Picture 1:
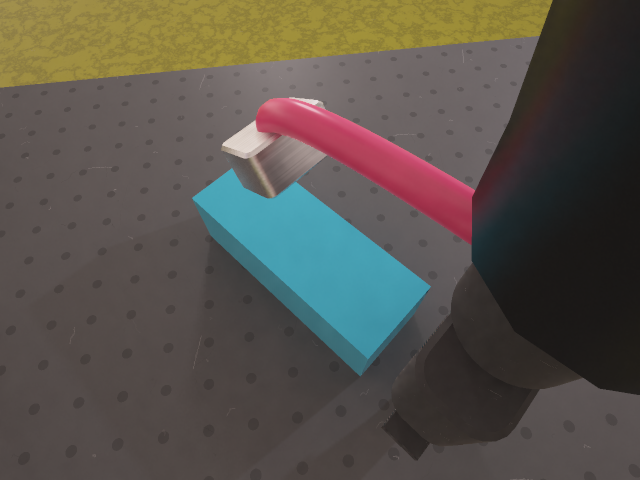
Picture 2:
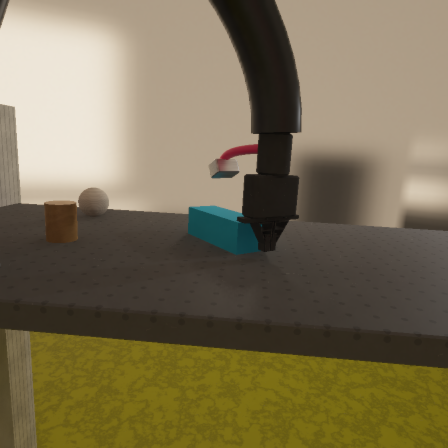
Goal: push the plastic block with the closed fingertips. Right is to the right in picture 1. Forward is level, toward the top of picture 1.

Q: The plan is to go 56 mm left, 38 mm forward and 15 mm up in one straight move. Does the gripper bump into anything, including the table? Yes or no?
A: Yes
